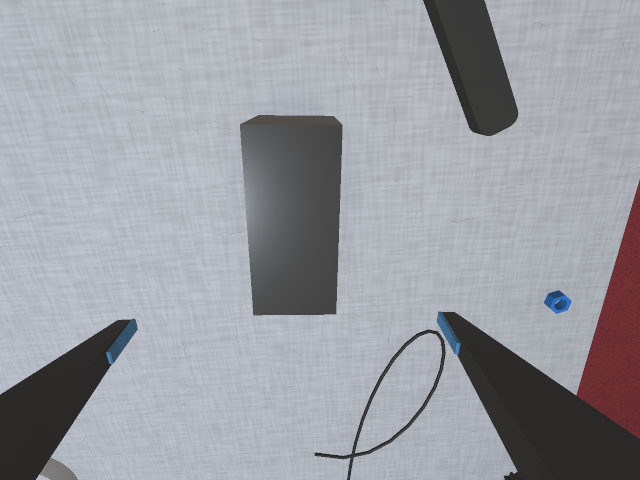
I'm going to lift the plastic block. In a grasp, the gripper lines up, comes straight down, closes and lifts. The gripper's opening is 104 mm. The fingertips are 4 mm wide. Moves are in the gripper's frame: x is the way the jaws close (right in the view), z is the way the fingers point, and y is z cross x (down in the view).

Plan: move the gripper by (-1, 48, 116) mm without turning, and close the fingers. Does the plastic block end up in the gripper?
Yes.
